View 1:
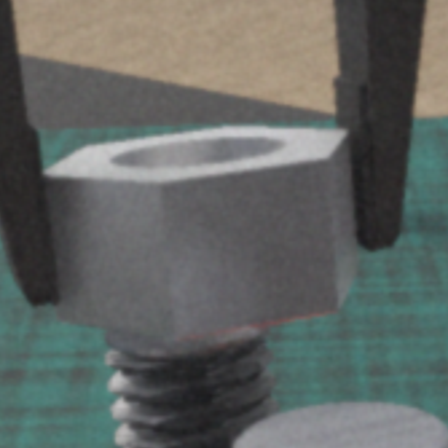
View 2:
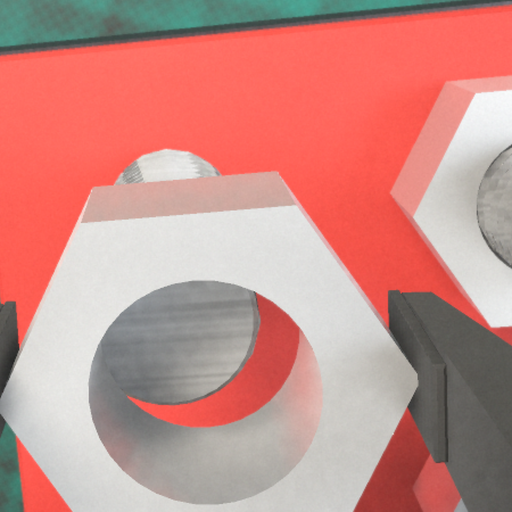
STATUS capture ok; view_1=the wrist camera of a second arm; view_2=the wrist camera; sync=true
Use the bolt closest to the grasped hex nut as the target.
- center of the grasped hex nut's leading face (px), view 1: (211, 296)
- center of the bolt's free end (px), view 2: (166, 319)
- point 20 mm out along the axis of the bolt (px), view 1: (169, 181)
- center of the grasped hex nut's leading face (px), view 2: (198, 332)
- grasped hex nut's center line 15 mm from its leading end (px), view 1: (201, 190)
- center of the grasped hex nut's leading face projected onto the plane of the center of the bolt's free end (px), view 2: (198, 324)
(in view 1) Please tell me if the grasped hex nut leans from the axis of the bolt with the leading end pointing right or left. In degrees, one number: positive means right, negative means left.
-1
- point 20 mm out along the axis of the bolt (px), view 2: (164, 376)
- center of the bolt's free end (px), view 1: (185, 322)
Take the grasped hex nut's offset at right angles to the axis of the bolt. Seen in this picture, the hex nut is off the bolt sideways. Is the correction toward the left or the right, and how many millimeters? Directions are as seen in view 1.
Toward the left, 4 mm
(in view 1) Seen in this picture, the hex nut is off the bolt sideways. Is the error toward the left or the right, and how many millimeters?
Toward the right, 4 mm
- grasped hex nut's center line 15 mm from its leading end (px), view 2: (202, 375)
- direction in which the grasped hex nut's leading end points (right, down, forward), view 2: [0.09, -0.11, 0.99]
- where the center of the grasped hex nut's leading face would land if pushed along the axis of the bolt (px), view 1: (214, 318)
